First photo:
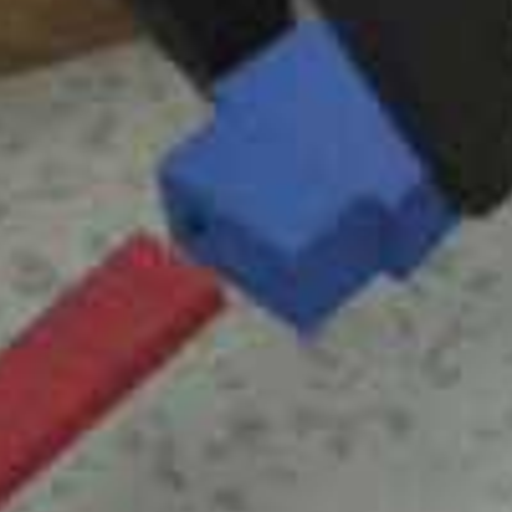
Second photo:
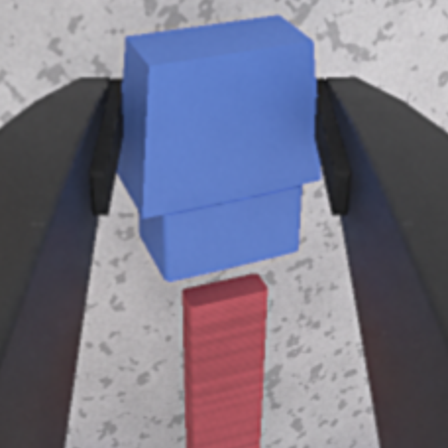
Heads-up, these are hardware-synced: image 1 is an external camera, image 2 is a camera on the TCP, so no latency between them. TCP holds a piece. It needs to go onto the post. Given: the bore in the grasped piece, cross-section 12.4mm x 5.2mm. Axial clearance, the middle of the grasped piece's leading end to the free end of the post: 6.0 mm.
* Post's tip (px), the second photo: (225, 289)
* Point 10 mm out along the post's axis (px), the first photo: (253, 206)
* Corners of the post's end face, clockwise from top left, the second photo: (180, 288), (257, 272), (269, 289), (190, 307)
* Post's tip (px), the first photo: (183, 268)
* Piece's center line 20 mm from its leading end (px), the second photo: (218, 117)
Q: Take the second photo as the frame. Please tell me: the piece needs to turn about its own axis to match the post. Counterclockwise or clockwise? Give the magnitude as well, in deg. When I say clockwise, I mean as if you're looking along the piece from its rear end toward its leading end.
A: 1 deg clockwise
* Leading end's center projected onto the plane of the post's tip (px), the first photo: (189, 289)
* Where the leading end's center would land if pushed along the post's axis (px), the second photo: (217, 277)
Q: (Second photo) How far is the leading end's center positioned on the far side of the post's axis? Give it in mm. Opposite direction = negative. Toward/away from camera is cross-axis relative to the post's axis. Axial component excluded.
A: 2.9
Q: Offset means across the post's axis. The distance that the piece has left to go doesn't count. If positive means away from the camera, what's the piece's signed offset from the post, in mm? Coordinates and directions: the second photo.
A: +2.9 mm
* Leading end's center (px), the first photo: (230, 252)
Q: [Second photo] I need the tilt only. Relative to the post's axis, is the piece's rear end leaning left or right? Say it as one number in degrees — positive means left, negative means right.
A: 0
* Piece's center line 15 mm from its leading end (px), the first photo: (334, 162)
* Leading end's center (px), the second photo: (218, 243)
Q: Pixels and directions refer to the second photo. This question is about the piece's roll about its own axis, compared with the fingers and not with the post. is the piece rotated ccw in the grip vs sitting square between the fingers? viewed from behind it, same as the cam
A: yes
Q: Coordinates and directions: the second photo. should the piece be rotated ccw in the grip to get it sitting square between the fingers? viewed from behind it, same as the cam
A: no
